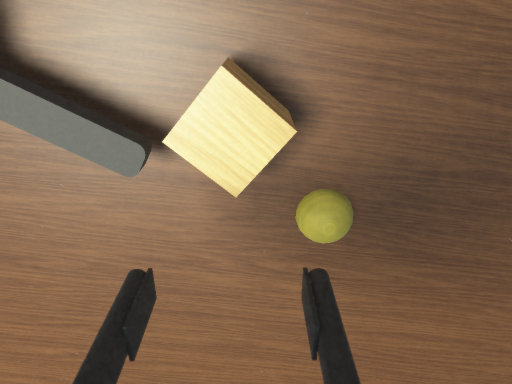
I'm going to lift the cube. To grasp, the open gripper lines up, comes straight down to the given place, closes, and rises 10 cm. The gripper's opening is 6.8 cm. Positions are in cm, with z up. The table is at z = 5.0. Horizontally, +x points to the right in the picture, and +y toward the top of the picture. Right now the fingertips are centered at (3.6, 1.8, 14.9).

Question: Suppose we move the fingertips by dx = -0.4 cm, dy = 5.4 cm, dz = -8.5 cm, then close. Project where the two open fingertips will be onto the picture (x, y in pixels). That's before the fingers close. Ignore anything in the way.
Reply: (173, 122) and (284, 121)

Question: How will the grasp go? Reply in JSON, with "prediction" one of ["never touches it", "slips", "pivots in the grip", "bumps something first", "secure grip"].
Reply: {"prediction": "bumps something first"}
